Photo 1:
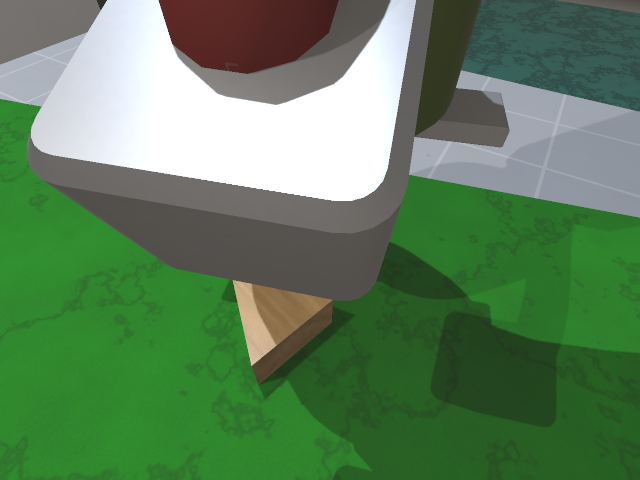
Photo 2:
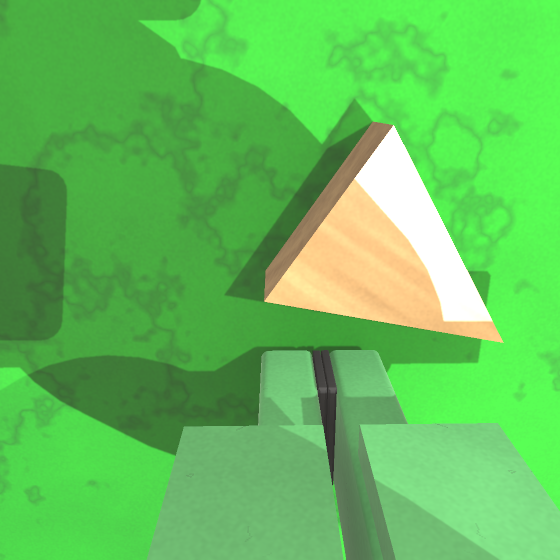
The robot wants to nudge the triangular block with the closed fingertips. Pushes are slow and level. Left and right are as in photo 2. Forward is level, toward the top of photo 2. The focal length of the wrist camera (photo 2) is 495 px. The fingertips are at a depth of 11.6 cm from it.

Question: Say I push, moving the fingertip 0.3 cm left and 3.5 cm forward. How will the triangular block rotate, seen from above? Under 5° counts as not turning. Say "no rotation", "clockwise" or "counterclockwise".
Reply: clockwise
